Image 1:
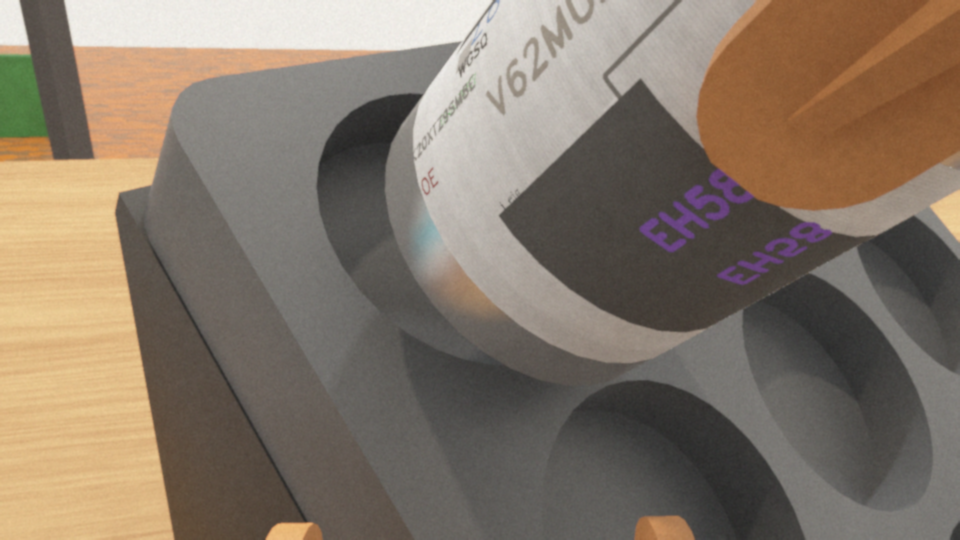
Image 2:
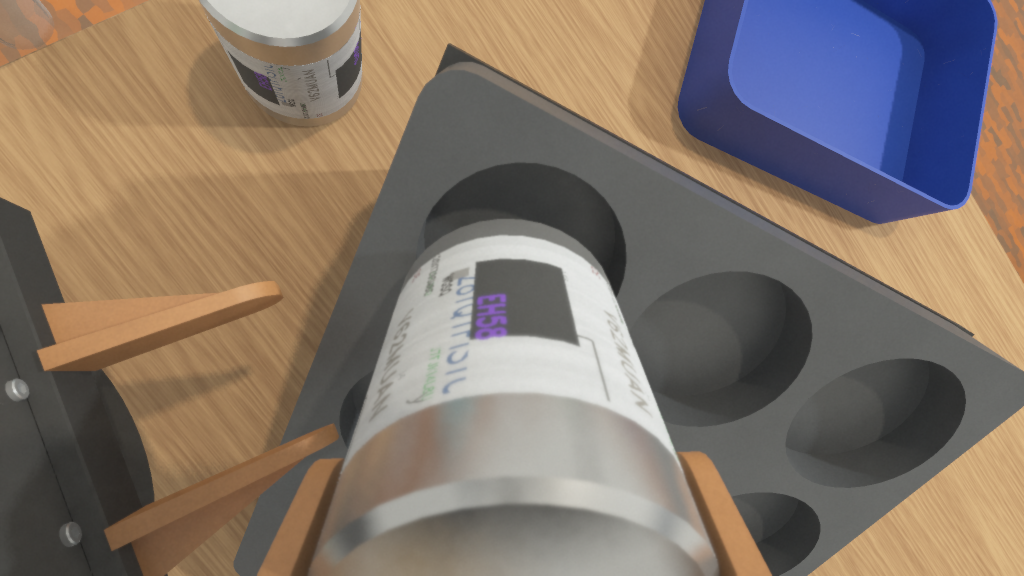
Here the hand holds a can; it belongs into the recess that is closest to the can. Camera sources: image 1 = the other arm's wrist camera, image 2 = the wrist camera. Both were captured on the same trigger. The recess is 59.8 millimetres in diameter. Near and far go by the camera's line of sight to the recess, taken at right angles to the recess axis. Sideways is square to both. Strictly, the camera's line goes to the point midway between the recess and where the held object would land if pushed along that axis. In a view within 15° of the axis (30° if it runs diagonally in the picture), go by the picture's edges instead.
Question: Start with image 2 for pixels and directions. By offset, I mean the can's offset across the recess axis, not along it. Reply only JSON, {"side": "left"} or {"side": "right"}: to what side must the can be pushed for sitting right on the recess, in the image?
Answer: {"side": "right"}
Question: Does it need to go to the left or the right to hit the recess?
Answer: right
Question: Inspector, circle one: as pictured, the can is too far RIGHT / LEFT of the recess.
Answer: Left
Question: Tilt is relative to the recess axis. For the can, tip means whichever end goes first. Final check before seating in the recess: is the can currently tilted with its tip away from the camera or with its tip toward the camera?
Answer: It is tilted with its tip 3° toward the camera.
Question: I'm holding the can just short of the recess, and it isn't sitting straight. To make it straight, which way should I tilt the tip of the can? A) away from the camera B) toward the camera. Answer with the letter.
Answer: A
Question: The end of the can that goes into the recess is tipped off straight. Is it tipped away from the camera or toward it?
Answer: toward
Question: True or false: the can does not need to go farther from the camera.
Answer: True
